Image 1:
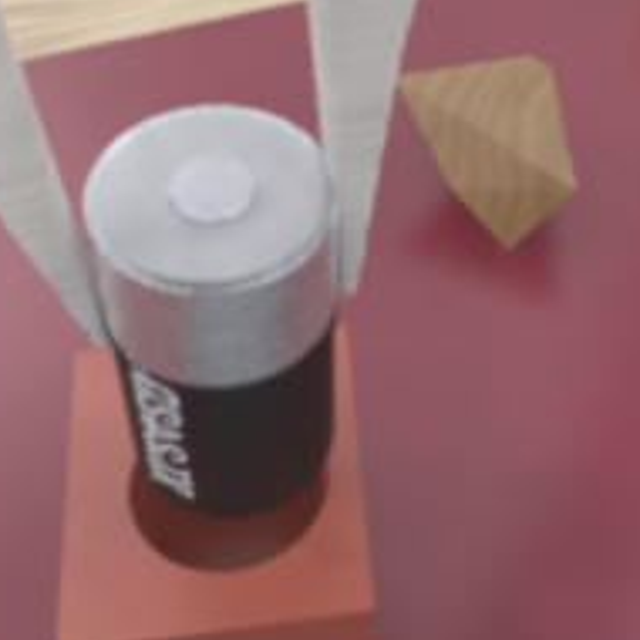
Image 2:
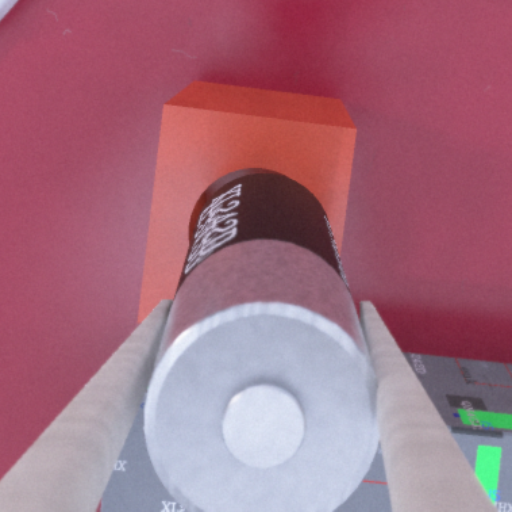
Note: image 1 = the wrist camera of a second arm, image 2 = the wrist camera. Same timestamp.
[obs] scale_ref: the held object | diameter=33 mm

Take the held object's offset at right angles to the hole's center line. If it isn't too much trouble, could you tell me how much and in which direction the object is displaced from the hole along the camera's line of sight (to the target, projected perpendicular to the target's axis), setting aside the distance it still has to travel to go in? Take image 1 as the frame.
3 mm away from the camera
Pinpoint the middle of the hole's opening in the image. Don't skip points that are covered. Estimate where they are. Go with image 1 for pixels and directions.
[229, 479]
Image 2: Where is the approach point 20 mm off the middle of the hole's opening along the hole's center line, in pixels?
[249, 268]
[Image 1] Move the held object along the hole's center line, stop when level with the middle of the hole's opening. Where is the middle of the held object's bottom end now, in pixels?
[242, 463]
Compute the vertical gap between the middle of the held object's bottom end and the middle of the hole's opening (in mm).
11 mm
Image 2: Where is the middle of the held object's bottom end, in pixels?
[262, 241]
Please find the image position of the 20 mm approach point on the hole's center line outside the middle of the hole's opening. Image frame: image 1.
[216, 418]
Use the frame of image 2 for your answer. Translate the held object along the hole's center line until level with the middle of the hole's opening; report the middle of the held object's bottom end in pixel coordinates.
[264, 224]
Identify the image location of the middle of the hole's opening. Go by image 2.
[254, 234]
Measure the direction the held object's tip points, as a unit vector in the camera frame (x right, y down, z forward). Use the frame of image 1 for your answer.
[-0.12, 0.65, 0.75]
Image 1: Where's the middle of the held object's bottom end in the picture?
[235, 430]
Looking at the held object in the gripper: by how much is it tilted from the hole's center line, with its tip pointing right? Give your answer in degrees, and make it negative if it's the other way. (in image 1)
-3
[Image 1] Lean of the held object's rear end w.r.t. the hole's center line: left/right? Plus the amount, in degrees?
right, 3 degrees
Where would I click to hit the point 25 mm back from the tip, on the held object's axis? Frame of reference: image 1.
[227, 346]
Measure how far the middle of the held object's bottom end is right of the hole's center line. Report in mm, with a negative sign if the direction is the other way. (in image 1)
+3
